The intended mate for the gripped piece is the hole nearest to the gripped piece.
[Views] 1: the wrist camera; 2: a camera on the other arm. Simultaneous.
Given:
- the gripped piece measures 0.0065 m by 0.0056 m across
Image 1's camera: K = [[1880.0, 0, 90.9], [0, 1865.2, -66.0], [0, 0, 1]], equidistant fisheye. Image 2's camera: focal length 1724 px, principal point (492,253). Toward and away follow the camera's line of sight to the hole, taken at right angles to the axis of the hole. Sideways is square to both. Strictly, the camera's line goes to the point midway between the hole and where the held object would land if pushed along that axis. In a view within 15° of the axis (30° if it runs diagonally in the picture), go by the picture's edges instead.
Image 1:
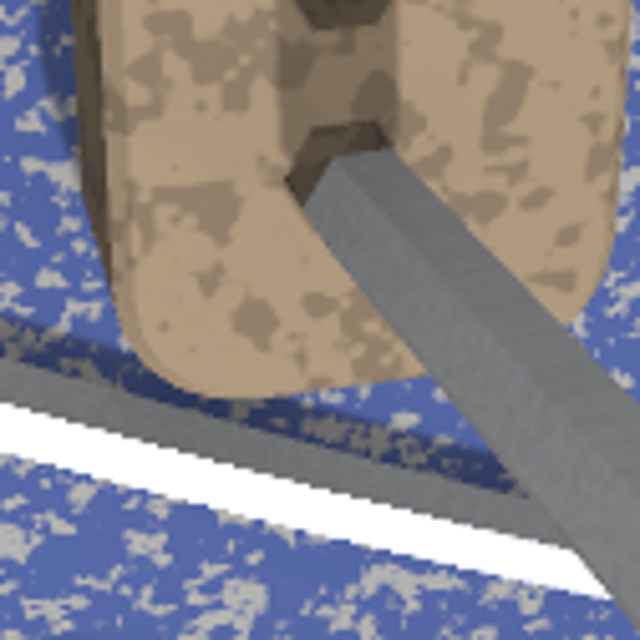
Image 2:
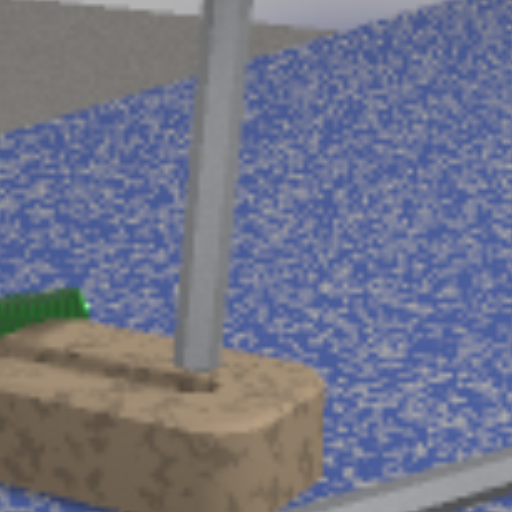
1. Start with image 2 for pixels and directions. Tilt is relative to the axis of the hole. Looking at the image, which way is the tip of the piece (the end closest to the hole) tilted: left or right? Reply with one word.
left
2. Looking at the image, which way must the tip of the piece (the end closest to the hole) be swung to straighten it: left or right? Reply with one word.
right
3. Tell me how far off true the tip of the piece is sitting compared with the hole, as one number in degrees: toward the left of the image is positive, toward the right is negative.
4°
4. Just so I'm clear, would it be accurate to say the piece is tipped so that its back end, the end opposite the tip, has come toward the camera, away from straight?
No
